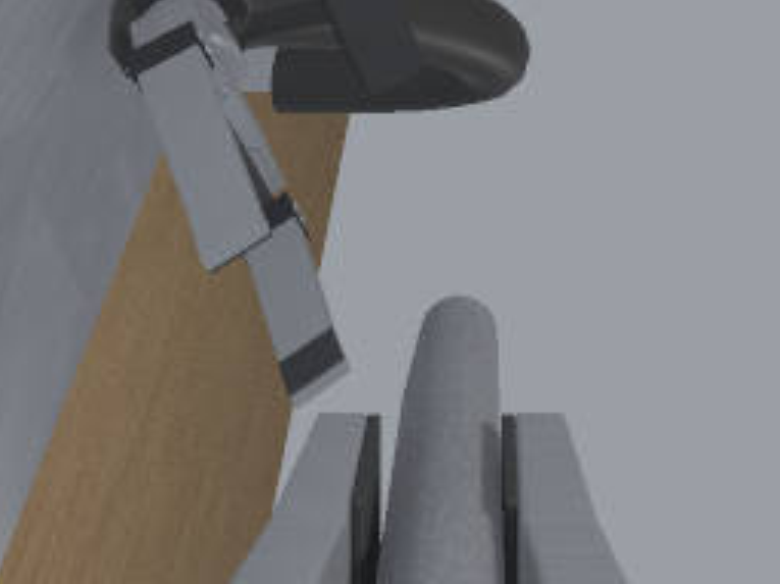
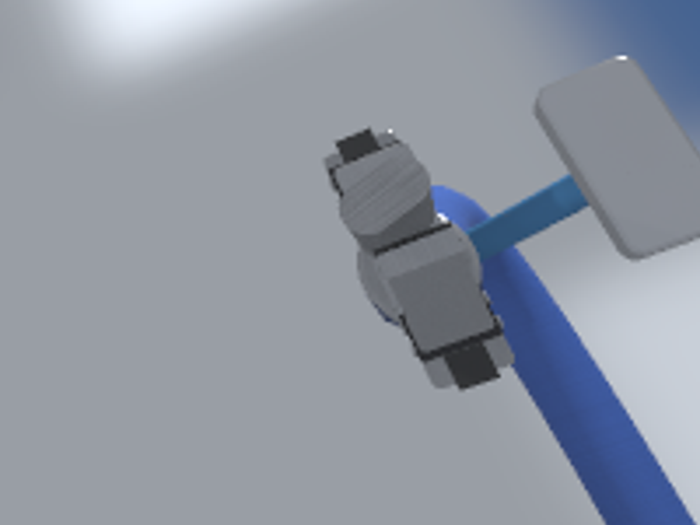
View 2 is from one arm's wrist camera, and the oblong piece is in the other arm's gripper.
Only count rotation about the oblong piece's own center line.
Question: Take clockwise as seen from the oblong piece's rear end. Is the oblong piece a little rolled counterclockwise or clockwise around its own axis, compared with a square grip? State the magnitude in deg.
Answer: Clockwise, 14.8 deg

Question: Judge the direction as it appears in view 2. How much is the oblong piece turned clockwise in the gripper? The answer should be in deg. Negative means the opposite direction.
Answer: -14.8
